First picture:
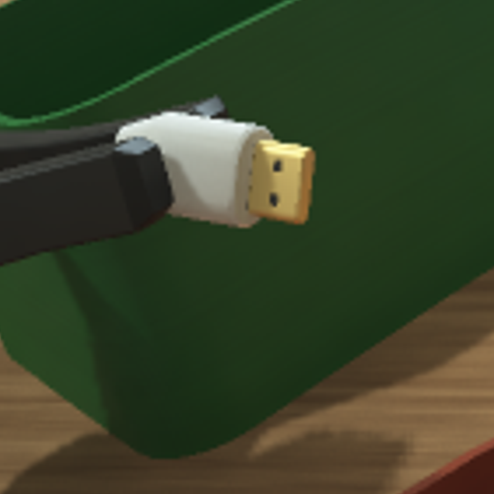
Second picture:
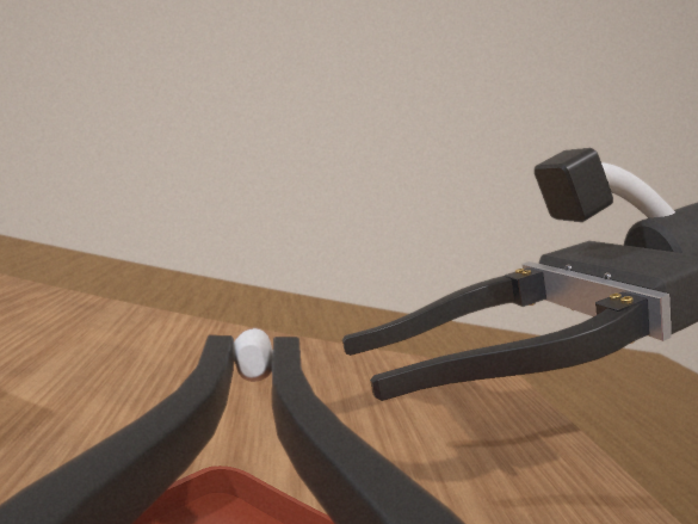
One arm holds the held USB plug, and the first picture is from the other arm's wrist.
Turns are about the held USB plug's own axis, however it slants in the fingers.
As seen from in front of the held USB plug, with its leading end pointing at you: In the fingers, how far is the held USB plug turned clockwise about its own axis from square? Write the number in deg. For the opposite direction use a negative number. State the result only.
16
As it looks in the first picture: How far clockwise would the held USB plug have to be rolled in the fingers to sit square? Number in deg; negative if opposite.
-16
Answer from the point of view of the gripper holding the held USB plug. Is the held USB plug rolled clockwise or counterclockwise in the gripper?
Counterclockwise
